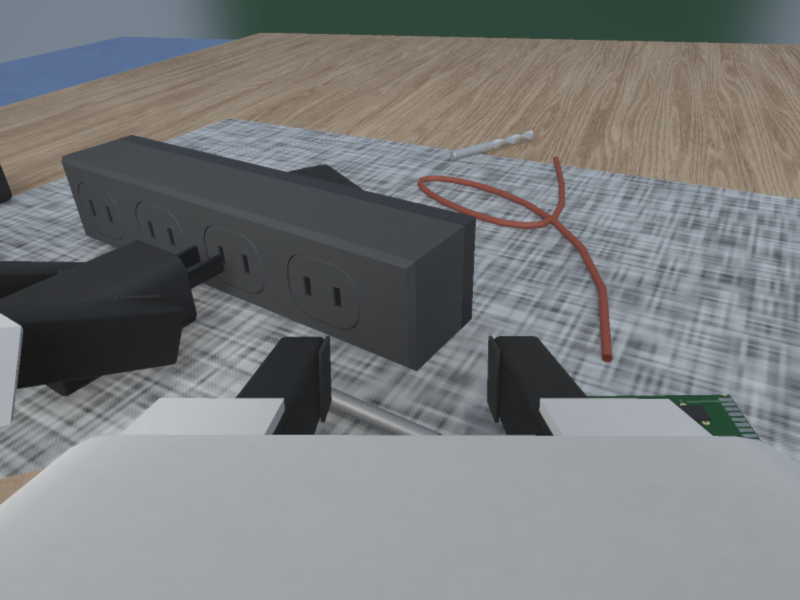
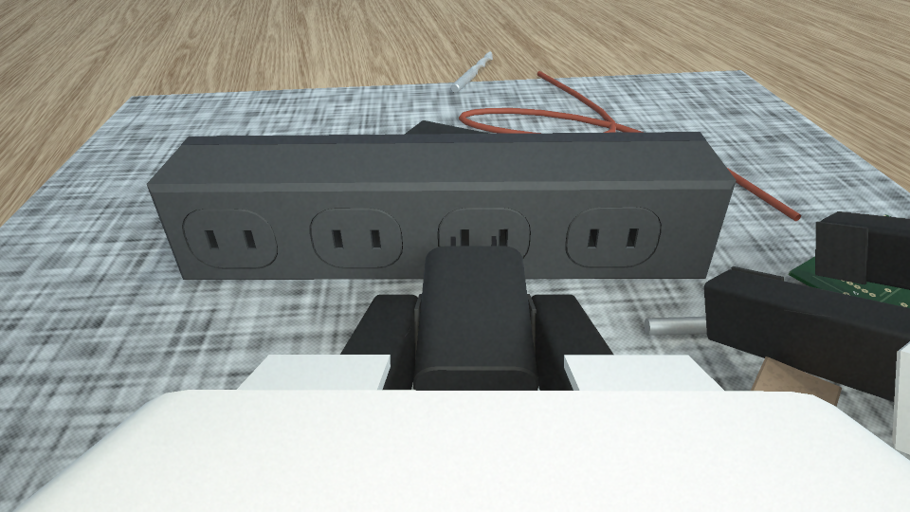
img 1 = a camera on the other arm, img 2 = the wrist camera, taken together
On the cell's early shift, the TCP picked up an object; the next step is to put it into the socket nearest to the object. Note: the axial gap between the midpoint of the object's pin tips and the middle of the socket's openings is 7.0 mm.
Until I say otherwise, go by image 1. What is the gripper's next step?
Move the object 5 mm down in the image and 1 mm closer to the camera. Then slide it straight in.

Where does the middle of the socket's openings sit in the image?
(233, 260)

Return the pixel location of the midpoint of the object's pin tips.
(210, 257)

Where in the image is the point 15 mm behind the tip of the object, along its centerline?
(175, 275)

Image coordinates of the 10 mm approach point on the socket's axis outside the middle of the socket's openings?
(211, 271)

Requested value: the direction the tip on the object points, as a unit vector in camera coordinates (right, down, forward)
[0.58, -0.45, 0.68]

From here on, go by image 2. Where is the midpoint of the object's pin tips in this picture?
(473, 243)

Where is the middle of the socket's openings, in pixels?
(483, 239)

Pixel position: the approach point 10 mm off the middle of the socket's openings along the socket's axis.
(484, 257)

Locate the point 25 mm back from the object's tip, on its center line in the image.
(474, 295)

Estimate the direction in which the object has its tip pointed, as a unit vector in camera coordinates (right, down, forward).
[0.02, -0.60, 0.80]

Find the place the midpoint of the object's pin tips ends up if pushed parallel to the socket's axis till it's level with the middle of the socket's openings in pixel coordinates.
(473, 231)

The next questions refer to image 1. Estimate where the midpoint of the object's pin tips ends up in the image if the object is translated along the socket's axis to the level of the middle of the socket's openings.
(225, 249)
